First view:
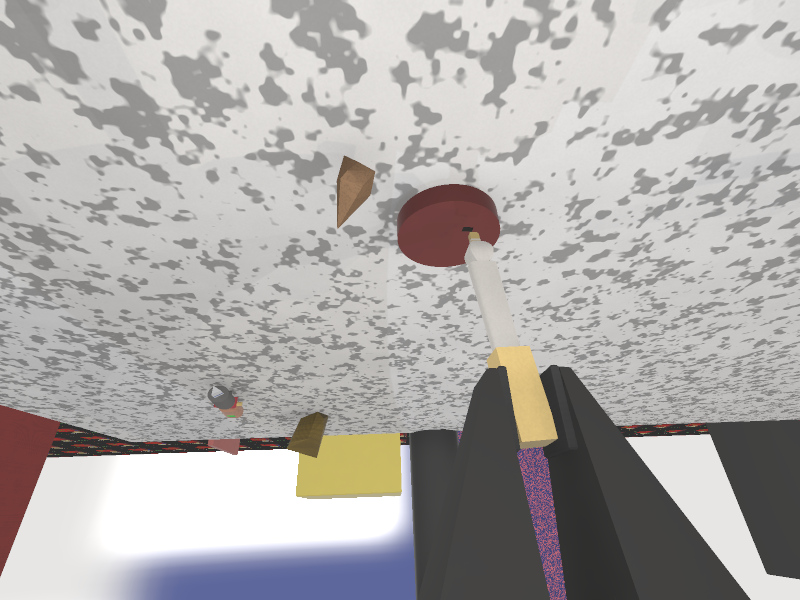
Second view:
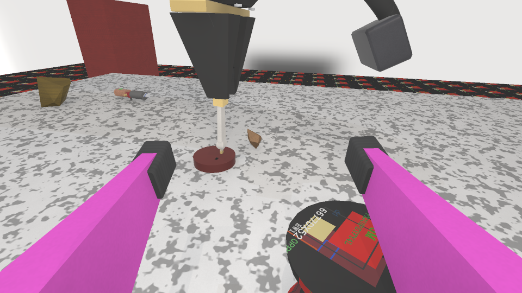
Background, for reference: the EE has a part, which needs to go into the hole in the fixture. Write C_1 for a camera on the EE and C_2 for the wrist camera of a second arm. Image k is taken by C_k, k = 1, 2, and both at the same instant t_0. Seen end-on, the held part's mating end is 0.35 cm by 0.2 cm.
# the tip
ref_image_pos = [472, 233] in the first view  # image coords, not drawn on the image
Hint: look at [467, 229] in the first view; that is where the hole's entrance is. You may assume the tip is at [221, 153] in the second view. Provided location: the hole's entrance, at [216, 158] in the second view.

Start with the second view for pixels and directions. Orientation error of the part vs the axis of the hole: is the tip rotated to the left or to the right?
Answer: Left

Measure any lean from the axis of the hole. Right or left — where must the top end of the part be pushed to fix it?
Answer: It must be pushed to the left.

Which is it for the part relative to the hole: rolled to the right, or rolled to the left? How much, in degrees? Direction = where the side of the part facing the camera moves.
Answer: Can't tell exactly from this view: probably between 7° left and 34° right. I'd look again from closer, or from another side.

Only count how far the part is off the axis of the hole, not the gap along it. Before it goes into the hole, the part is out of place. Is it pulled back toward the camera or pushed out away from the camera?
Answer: Pulled back

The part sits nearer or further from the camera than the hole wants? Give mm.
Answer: Nearer, 2.3 mm.

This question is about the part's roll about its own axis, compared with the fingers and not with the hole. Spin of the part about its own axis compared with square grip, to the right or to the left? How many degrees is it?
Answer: Unclear from this view: probably between 36° left and 5° right. I'd look again from closer, or from another side.

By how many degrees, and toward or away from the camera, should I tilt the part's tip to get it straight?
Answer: 6 degrees, toward the camera.

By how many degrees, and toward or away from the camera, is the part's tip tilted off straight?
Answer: 6 degrees, away from the camera.
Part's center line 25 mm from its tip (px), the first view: [488, 287]
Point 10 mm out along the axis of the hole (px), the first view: [470, 249]
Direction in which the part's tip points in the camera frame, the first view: [-0.12, -0.84, 0.53]
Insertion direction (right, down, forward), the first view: [-0.04, -0.88, 0.48]
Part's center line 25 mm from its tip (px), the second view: [221, 130]
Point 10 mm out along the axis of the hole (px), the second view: [216, 149]
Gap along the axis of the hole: 6.8 mm
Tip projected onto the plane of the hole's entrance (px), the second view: [222, 159]
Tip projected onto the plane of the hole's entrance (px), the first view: [470, 219]
